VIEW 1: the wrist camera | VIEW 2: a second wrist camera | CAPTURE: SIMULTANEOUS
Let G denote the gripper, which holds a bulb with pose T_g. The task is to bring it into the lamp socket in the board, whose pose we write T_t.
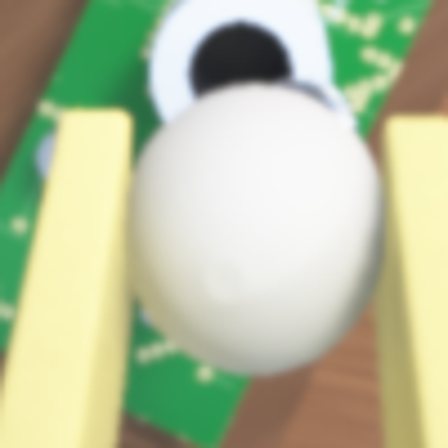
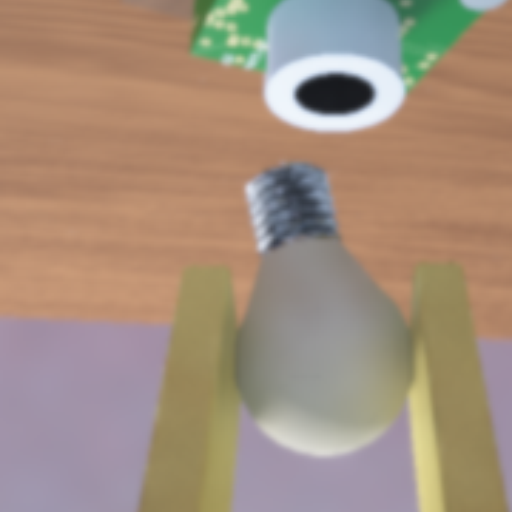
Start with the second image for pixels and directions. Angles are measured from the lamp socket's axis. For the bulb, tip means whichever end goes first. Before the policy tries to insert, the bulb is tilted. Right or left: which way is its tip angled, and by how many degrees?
Left, 11 degrees
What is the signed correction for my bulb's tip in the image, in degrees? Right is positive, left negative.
11°
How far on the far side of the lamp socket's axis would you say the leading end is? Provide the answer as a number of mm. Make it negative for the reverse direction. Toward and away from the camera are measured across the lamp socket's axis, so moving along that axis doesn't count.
-1
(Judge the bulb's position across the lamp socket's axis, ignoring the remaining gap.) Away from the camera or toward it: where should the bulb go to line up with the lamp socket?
Away from it
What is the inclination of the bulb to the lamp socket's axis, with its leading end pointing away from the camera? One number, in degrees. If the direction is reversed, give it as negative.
0
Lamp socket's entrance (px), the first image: (240, 73)
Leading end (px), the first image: (304, 130)
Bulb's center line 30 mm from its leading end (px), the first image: (245, 241)
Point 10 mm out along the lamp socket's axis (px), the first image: (239, 98)
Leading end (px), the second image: (286, 181)
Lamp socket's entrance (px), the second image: (334, 95)
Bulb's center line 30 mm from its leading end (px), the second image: (330, 387)
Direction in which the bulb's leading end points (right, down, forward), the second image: [-0.20, -0.85, 0.48]
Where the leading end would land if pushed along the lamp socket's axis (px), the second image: (287, 90)
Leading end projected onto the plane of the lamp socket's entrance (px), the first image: (300, 88)
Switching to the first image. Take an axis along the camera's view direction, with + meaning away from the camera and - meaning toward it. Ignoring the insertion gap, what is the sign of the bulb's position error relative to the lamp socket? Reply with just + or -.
+
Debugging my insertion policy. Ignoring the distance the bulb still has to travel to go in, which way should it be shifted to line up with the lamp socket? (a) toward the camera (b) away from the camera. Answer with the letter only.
a
